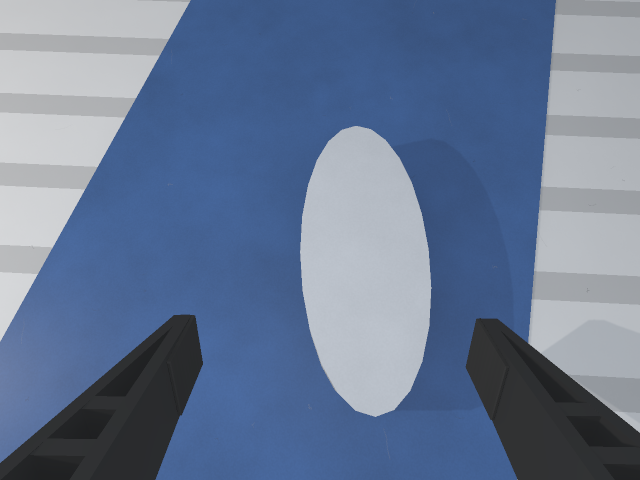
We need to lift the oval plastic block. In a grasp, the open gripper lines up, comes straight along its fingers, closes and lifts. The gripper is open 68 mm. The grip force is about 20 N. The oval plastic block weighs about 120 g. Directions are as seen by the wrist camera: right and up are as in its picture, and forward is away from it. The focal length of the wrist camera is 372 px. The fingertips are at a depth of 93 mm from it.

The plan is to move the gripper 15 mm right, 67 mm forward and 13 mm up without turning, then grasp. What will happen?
It's held firmly, and lifts cleanly.
